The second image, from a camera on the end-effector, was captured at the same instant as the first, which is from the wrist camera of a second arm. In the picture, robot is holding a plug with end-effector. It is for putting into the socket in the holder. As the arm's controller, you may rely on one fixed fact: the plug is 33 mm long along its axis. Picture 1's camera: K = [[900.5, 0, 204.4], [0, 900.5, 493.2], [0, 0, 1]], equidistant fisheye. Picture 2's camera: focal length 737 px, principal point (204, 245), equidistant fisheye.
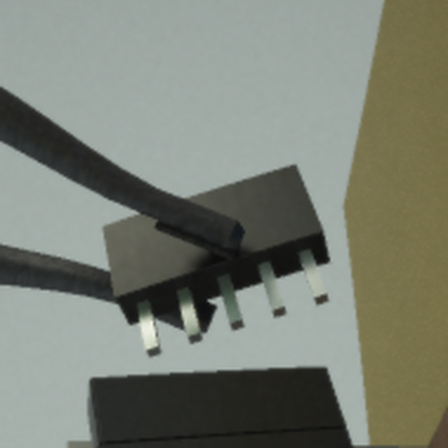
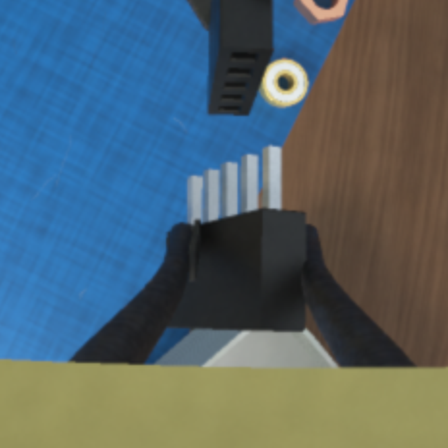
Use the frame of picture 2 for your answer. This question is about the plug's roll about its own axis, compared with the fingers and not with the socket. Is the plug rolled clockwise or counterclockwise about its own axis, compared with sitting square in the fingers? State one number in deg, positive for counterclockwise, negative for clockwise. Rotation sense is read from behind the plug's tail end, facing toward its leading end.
-29
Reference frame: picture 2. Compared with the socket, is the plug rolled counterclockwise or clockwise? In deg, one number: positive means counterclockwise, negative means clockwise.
-24
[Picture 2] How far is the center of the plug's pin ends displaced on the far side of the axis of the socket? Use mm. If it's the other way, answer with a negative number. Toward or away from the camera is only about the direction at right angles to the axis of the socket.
8
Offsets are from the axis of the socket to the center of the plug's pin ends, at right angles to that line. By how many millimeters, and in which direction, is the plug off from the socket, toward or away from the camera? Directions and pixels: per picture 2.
8 mm away from the camera
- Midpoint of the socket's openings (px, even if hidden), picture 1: (208, 388)
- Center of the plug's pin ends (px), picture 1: (237, 325)
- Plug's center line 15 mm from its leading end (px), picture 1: (220, 268)
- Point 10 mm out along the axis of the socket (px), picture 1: (197, 344)
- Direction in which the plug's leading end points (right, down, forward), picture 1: [0.19, 0.84, -0.50]
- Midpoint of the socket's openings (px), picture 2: (236, 86)
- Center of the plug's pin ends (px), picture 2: (229, 163)
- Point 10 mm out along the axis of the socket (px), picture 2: (235, 136)
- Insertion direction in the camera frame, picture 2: [0.02, -0.99, 0.10]
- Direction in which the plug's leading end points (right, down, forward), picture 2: [0.02, -0.99, 0.10]
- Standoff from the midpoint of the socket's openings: 14 mm
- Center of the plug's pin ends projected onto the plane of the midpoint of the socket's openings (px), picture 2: (230, 98)
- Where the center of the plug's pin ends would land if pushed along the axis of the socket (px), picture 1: (253, 384)
